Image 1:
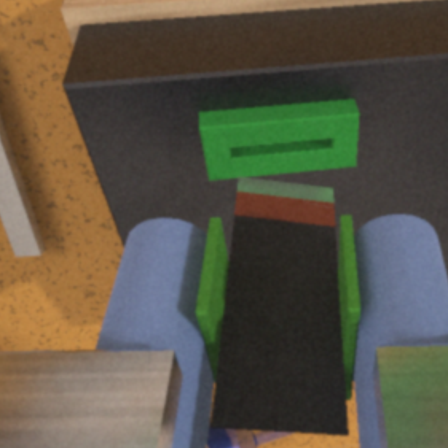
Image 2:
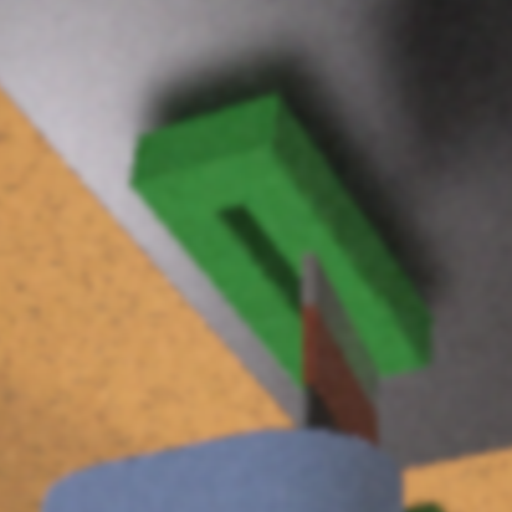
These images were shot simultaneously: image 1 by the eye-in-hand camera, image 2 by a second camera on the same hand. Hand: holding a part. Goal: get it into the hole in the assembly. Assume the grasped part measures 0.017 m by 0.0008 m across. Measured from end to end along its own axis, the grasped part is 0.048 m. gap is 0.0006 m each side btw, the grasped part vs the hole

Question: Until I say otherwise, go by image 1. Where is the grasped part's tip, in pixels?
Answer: (286, 184)
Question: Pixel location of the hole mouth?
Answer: (282, 149)
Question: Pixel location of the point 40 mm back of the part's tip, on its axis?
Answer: (281, 376)
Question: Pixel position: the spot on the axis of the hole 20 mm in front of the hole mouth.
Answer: (296, 224)
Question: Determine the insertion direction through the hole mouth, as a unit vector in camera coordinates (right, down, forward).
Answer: [-0.14, -0.74, 0.65]
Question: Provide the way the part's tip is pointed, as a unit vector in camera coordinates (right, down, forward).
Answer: [-0.02, -0.75, 0.66]
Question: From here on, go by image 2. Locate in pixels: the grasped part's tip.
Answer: (342, 314)
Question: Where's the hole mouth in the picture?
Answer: (288, 284)
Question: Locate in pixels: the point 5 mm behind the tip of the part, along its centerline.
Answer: (342, 375)
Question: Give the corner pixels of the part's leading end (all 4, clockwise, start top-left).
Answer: (303, 254), (315, 252), (378, 368), (367, 369)
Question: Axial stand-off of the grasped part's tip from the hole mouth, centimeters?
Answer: 0.4 cm
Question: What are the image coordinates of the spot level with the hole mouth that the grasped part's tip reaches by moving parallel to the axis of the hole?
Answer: (346, 269)
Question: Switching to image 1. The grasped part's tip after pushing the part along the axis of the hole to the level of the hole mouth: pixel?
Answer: (283, 170)
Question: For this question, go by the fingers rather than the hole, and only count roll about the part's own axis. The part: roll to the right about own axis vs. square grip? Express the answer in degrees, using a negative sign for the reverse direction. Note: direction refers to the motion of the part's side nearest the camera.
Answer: 10
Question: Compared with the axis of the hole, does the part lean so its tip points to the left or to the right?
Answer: Right
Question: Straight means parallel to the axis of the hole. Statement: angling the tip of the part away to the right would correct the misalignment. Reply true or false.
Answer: false
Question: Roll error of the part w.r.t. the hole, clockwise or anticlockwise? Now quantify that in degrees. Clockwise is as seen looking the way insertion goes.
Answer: Clockwise, 10°
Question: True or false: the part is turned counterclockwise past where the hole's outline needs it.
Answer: False
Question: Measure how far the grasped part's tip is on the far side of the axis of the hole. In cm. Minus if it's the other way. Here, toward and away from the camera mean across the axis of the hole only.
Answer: 0.5
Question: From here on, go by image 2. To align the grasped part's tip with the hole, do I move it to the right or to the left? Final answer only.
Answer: Left
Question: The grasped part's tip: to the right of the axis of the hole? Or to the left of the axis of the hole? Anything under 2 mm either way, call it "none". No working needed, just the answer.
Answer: Right
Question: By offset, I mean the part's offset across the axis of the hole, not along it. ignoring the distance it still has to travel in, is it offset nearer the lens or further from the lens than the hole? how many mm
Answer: nearer the lens, 2 mm
